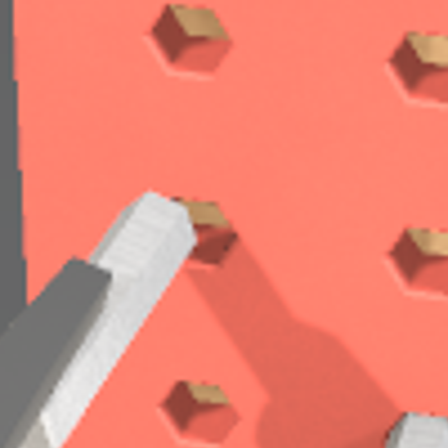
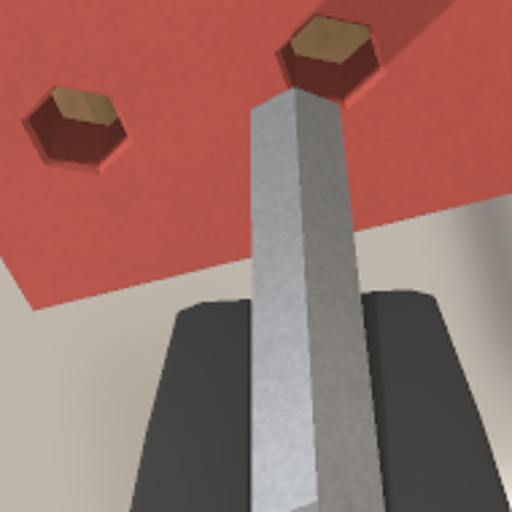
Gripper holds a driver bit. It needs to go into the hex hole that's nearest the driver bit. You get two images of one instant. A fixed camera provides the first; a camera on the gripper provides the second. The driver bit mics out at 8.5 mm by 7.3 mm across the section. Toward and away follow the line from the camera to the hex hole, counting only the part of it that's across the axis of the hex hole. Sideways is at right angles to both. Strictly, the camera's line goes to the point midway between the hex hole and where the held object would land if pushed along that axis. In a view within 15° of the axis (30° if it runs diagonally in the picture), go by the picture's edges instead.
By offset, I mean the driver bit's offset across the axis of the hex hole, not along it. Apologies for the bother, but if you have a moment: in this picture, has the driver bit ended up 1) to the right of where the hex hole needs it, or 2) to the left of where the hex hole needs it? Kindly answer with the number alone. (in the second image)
2

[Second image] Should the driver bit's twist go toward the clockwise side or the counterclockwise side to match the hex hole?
counterclockwise

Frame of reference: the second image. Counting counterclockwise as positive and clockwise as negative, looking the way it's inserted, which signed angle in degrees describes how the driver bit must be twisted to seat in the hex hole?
14.4°

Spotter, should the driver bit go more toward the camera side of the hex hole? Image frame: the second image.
Yes

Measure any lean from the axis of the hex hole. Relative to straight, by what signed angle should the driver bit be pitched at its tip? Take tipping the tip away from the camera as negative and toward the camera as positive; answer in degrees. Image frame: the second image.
-6.4°

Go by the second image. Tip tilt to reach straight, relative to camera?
6.4° away from the camera.

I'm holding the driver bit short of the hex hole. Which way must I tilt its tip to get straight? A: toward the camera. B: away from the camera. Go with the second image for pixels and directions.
B
